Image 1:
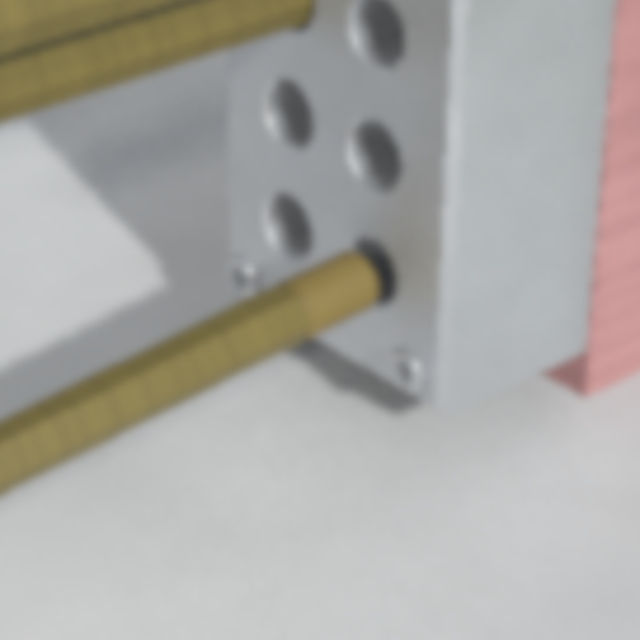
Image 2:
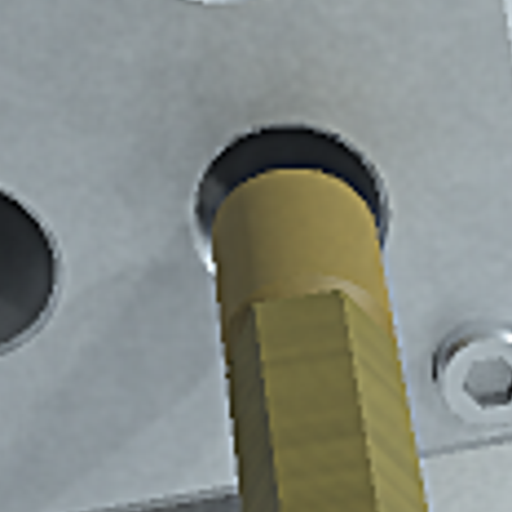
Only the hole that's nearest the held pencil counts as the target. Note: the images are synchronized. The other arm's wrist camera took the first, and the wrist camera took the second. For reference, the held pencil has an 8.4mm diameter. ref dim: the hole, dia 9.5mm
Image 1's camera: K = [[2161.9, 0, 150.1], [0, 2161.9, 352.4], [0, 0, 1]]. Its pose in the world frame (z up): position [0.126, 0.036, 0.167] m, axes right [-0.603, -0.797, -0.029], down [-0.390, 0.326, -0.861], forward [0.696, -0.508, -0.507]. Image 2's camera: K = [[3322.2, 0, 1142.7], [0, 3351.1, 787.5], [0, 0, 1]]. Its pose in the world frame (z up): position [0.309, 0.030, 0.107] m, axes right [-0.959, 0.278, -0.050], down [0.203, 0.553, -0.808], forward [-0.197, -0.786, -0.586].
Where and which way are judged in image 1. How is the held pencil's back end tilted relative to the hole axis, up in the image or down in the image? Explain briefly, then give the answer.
Leading end at (362, 276)
50 mm back along its center line: (50, 433)
If it were straight, that would be at (51, 404)
The difference has a component of 25.8 px down in the image
At about 8.26 px/mm, that's 25.8 / 8.26 = 3.1 mm
Its back end leans asin(3.1 / 50) = 4° that way, so its leading end points up in the image
Answer: down
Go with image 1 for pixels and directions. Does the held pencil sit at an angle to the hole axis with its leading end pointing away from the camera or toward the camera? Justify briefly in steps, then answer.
If it were straight, the held pencil would be seen about 54° from end-on
It's seen about 58° from end-on
Its back end leans 58 - 54 = 4° away from the camera, so its leading end points toward the camera
Answer: toward
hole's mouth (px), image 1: (371, 271)
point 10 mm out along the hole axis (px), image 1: (313, 295)
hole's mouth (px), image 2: (289, 215)
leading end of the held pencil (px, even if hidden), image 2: (293, 231)
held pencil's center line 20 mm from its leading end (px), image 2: (324, 445)
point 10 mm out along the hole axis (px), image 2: (304, 299)
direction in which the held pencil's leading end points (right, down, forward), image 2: [-0.26, -0.63, 0.73]
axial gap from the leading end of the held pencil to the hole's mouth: 1.6 mm
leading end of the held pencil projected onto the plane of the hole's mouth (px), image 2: (290, 218)
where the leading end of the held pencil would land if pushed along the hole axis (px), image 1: (371, 272)
